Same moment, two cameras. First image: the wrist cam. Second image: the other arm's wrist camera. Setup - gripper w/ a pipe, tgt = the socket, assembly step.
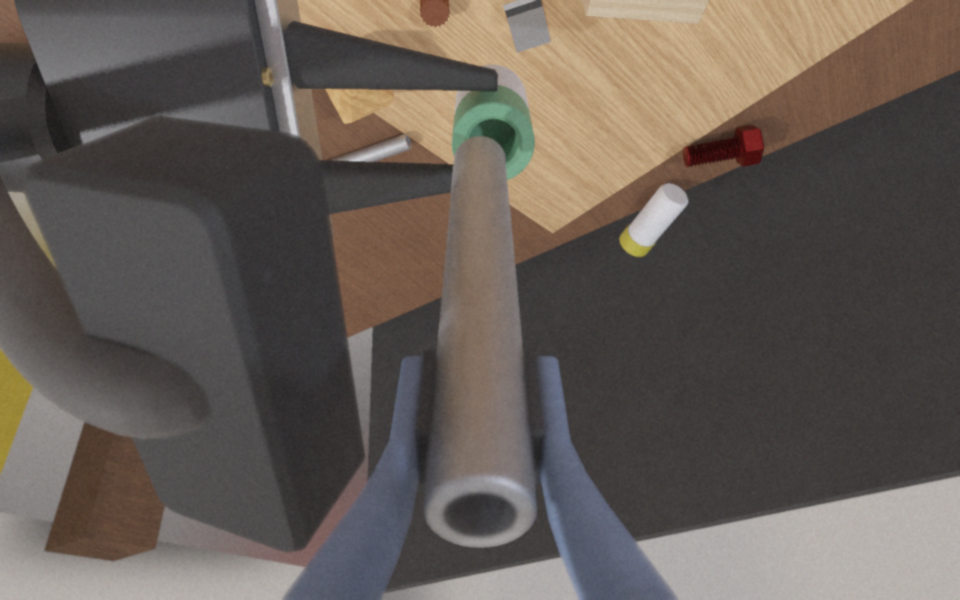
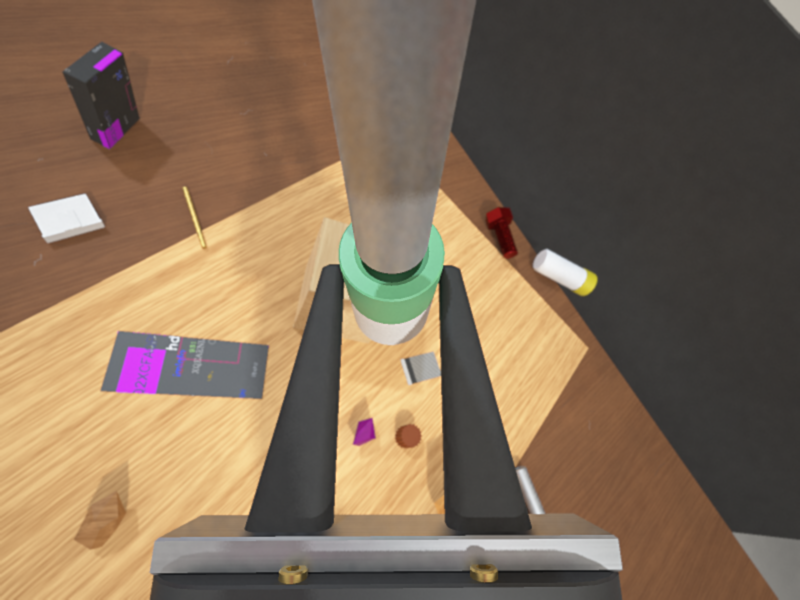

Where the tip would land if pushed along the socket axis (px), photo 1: (479, 144)
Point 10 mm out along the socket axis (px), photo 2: (391, 227)
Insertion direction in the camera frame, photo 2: [-0.02, 0.34, 0.94]
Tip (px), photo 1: (479, 161)
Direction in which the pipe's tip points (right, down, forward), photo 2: [-0.02, 0.34, 0.94]
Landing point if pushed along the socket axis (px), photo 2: (391, 266)
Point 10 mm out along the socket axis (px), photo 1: (493, 158)
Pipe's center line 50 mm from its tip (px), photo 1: (479, 260)
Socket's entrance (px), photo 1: (493, 144)

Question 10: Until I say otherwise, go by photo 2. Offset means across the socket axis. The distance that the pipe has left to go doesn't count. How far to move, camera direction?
3.8 mm away from the camera.

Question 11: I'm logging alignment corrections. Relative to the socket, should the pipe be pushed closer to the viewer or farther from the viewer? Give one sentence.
It should be pushed farther from the viewer.
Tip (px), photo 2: (391, 240)
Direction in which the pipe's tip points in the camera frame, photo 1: [0.00, -0.58, 0.82]
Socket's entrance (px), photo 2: (391, 250)
